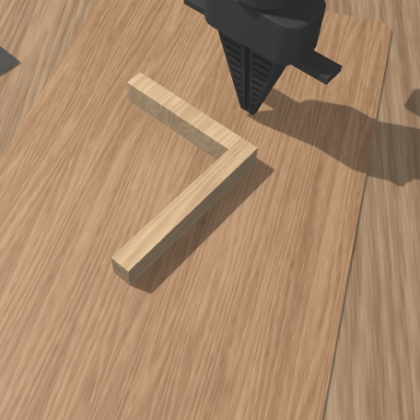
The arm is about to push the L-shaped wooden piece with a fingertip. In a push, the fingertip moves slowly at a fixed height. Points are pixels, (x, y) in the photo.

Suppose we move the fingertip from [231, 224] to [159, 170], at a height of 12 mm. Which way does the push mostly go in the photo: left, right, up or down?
left

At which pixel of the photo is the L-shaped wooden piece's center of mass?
[185, 166]

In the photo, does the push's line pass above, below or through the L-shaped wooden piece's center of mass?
Below it

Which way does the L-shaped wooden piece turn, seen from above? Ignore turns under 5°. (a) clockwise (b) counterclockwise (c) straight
a
